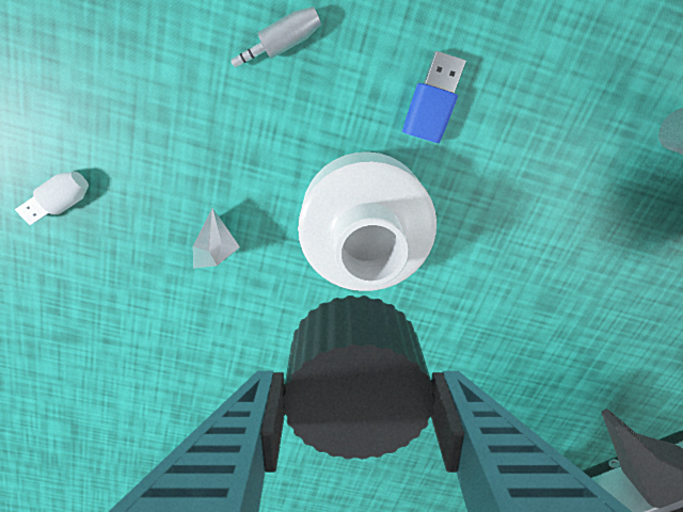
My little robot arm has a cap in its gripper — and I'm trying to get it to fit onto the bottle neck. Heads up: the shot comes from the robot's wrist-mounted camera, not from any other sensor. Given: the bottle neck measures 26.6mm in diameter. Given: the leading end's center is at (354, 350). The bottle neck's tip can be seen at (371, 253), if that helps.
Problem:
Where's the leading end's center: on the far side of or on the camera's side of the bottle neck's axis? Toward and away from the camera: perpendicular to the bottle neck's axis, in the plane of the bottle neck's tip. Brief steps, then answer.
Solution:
Leading end at (354, 350), bottle neck at (371, 253)
Gap along the axis ≈ 44.8 mm
Pushed straight on, it lands at (349, 271)
Its miss has a component of 14.6 px away from the camera
Scale that way ≈ 2.51 px/mm
Offset = 14.6 / 2.51 = 5.8 mm
=> Far side
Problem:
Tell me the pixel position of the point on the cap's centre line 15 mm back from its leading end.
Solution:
(357, 392)
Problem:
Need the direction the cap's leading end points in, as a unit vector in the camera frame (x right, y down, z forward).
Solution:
[0.00, -0.41, 0.91]
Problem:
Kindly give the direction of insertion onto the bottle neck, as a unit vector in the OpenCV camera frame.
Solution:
[0.00, -0.41, 0.91]
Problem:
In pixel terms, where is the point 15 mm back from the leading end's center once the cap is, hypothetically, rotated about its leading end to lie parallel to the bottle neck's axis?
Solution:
(357, 392)
